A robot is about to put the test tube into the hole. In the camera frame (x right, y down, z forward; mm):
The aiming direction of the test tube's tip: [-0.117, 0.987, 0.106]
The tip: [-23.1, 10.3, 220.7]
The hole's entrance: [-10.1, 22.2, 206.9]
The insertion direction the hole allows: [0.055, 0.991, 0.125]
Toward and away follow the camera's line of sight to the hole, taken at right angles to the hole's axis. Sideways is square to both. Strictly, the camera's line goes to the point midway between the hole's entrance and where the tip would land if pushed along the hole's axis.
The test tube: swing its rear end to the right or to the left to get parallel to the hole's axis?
Left
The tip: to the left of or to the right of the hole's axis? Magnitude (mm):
11.1 mm left
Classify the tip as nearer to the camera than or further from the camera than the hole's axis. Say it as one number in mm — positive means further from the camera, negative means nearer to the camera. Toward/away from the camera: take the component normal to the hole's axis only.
16.3
